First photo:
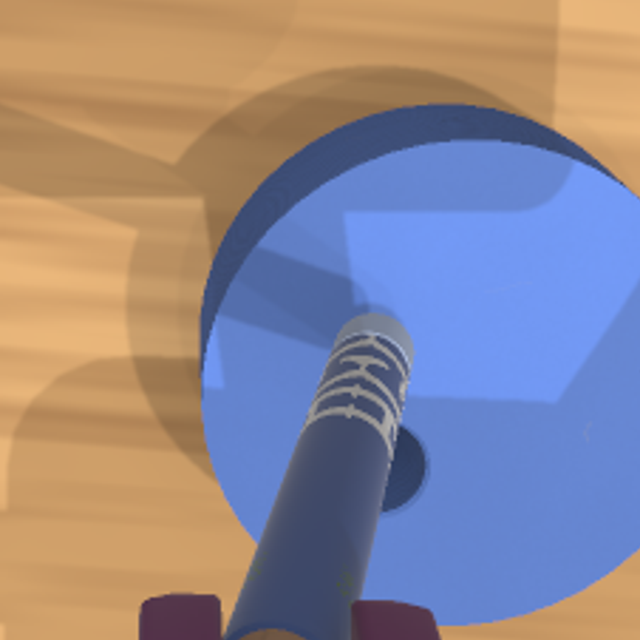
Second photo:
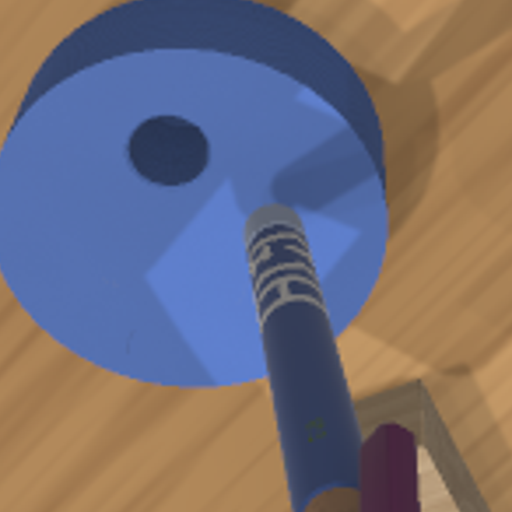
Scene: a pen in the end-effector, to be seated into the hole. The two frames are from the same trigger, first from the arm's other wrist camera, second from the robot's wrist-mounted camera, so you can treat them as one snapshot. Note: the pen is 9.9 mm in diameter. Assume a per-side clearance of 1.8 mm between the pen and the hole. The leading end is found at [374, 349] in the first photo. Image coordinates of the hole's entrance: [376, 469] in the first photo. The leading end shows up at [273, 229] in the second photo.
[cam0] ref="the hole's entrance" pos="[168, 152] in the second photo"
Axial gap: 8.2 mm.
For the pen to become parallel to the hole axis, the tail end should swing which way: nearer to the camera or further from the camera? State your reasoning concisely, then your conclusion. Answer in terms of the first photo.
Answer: Leading end at [374, 349]
50 mm back along its center line: [324, 517]
If it were straight, that would be at [439, 534]
The difference has a component of 43.6 px nearer to the camera
At about 9.67 px/mm, that's 43.6 / 9.67 = 4.5 mm
Its tail end leans asin(4.5 / 50) = 5° that way, so its leading end points further from the camera
Answer: Further
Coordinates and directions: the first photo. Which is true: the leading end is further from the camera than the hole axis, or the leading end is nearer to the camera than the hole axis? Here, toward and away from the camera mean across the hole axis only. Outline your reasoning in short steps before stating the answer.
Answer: The first photo: leading end at [374, 349], hole at [376, 469]
The second photo: leading end at [273, 229], hole at [168, 152]
Let g be the gap along the axis, d the offset away from the first photo's camera, and s the offset to the right in the first photo
s ≈ 4.4 mm
In the first photo it looks -14.1 mm out along the axis: 0.43 g + 0.9 d - 0.02 s = -14.1
In the second photo it looks 8.7 mm out along the axis: 0.51 g - 0.03 d + 0.86 s = 8.7
Solving: g = 8.5 mm, d = -19.6 mm
Answer: Nearer
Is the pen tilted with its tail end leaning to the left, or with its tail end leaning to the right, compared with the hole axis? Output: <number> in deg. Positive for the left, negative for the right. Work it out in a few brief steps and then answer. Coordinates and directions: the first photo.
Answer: Leading end at [374, 349]
50 mm back along its center line: [324, 517]
If it were straight, that would be at [439, 534]
The difference has a component of 103.8 px to the left
At about 10.7 px/mm, that's 103.8 / 10.7 = 9.7 mm
Its tail end leans asin(9.7 / 50) = 11° that way, so its leading end points to the right
Answer: 11
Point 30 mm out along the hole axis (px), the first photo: [407, 579]
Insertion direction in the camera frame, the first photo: [-0.03, -0.31, 0.95]
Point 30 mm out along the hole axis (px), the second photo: [145, 255]
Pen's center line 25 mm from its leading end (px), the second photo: [288, 298]
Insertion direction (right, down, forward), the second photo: [0.00, -0.43, 0.90]
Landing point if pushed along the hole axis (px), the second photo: [275, 203]
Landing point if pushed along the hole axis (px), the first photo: [367, 327]
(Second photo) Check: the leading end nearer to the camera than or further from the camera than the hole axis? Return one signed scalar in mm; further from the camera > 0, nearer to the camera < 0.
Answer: 6.7
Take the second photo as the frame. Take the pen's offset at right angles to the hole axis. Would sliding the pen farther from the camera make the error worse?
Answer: Yes
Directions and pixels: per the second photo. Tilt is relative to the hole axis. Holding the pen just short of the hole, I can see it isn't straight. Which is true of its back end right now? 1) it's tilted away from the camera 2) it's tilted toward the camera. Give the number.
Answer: 2
